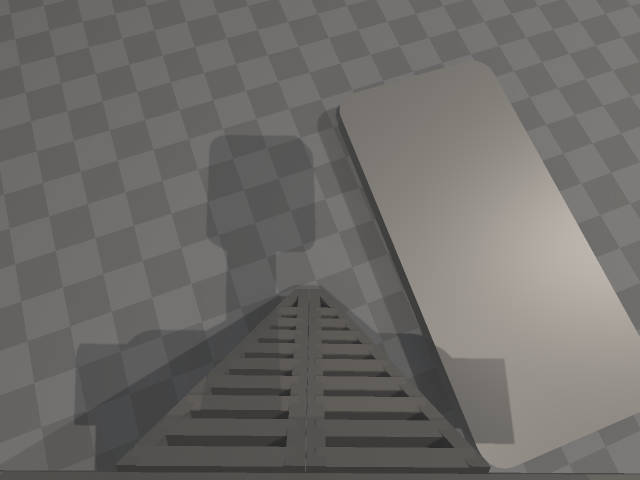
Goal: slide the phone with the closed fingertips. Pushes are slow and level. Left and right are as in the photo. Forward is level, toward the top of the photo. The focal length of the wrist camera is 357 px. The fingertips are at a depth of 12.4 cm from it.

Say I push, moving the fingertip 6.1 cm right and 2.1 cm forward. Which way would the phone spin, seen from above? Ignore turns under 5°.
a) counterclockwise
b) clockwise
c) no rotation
c

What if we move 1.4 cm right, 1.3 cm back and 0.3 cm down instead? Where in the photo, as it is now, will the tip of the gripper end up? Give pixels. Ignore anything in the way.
[350, 334]

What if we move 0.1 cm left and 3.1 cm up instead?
[306, 283]
